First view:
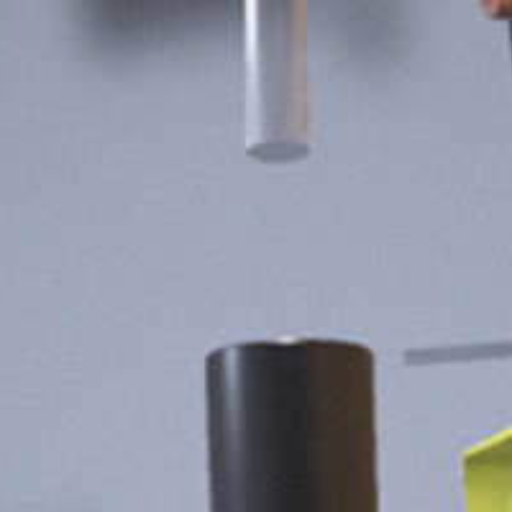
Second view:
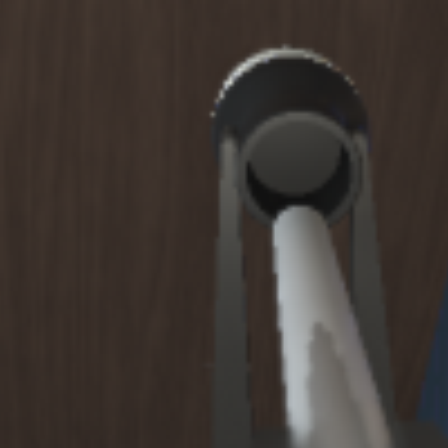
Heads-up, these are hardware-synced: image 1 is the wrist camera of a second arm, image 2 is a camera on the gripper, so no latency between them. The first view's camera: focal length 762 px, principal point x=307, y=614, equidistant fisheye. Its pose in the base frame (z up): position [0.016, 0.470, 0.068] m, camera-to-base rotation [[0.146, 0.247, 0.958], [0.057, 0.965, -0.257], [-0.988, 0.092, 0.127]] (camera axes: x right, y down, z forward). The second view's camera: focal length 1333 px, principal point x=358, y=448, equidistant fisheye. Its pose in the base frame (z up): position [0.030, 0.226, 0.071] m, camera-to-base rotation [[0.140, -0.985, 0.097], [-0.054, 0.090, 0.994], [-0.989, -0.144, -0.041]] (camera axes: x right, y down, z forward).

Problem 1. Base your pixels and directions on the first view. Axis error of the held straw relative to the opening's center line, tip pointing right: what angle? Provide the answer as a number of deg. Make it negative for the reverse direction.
0
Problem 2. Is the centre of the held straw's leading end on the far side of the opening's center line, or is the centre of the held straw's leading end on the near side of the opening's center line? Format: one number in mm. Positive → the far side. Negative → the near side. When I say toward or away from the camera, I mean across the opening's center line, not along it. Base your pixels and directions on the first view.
-4.7
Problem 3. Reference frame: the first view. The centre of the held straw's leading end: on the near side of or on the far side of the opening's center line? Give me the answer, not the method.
near side
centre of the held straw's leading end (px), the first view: x=278, y=151
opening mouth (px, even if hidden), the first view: x=289, y=353
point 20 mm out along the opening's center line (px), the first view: x=284, y=193
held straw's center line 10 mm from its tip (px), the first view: x=277, y=80
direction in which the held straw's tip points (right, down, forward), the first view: [0.03, 0.98, 0.17]
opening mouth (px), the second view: x=299, y=173
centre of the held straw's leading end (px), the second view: x=300, y=231
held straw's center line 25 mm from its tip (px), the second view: x=307, y=270
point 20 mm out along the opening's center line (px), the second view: x=303, y=193
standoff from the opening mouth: 23.6 mm
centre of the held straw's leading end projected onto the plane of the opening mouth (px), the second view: x=295, y=203
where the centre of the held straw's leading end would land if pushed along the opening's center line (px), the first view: x=284, y=346
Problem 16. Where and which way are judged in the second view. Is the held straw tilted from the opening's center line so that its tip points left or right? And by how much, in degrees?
0°
